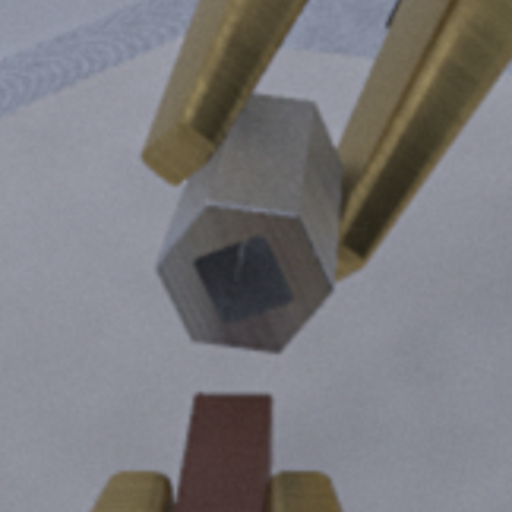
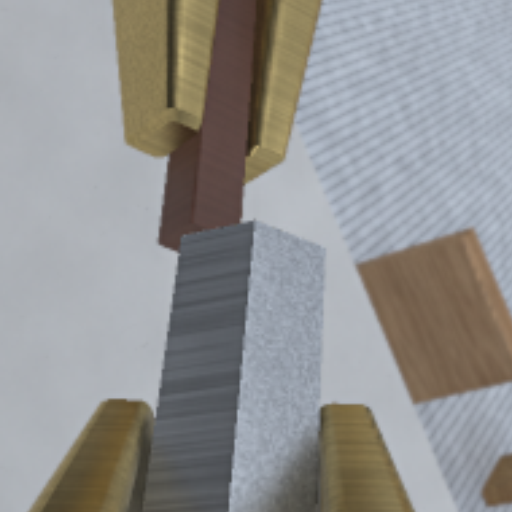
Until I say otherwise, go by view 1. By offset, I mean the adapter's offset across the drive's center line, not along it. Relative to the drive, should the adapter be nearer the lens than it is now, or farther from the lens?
Farther
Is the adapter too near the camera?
Yes
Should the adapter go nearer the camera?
No
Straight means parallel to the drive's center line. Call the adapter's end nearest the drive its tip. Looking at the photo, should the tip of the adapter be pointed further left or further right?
It should be pointed further right.
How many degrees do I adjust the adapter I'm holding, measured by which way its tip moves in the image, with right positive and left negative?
3°
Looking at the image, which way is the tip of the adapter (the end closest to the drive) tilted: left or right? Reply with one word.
left
